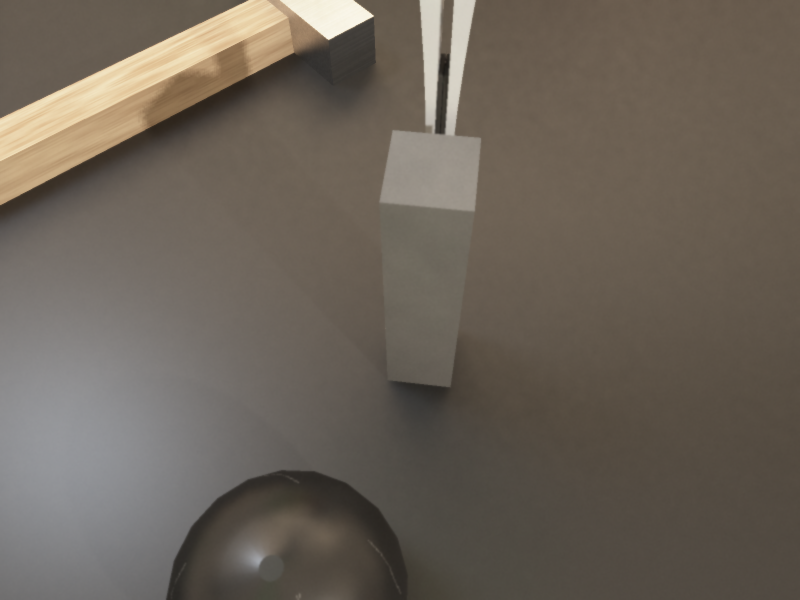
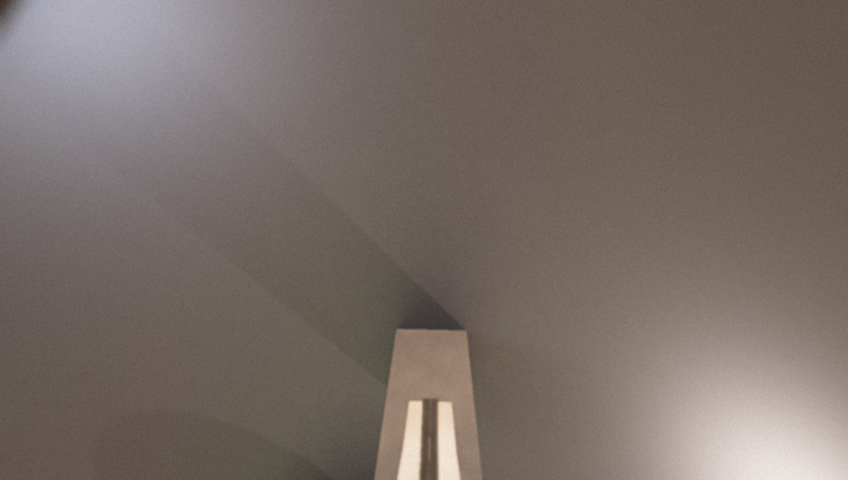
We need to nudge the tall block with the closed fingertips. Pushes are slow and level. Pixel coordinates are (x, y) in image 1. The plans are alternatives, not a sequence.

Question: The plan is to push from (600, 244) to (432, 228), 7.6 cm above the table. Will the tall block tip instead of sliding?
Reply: Yes

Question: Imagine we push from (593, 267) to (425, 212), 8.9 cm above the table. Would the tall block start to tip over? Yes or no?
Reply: Yes
